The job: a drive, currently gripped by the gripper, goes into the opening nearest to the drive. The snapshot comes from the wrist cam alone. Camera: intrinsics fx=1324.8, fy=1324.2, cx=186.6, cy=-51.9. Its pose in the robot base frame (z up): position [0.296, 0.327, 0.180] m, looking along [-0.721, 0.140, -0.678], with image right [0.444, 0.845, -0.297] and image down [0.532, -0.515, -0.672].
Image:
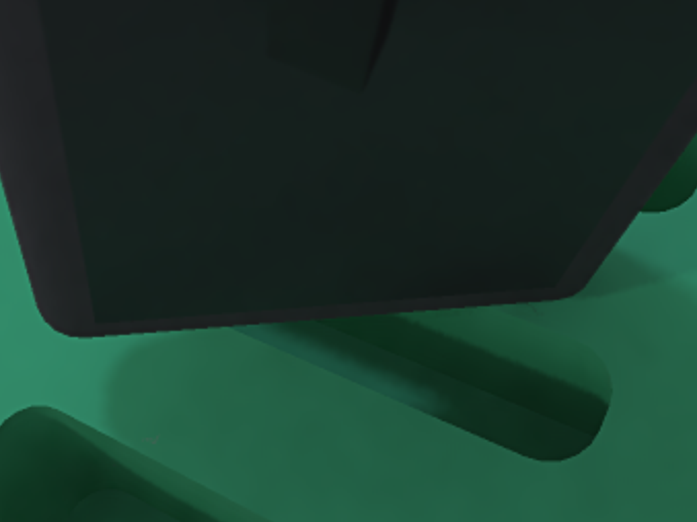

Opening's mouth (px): (340, 311)
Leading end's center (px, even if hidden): (314, 261)
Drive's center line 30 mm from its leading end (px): (340, 146)
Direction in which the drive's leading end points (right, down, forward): [0.00, 0.56, 0.83]
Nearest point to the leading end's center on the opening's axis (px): (317, 261)
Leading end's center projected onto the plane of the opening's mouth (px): (337, 311)

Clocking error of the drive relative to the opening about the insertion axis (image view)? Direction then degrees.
CCW 35 deg

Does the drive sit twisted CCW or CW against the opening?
It sits twisted 35° CCW.

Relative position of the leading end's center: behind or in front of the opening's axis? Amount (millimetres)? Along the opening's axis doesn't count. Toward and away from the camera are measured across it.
0 mm

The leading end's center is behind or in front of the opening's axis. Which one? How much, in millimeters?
0 mm

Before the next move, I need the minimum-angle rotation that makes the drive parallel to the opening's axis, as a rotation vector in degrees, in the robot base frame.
[10, -18, 0]

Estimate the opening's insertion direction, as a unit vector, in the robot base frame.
[0.00, 0.00, -1.00]

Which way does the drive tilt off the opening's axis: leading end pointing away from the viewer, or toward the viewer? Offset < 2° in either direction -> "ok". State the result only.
Away

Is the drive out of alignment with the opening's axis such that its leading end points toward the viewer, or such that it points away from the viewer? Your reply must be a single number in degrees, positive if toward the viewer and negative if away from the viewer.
-16

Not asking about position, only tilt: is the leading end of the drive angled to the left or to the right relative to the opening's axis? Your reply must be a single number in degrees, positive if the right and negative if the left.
-13

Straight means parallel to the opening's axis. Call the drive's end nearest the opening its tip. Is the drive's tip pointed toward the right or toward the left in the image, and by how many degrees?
Toward the left, 13°

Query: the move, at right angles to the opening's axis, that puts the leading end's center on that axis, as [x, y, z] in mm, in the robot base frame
[0.2, 0.3, 0.0]

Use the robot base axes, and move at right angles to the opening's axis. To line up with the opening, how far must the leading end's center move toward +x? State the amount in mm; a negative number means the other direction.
0
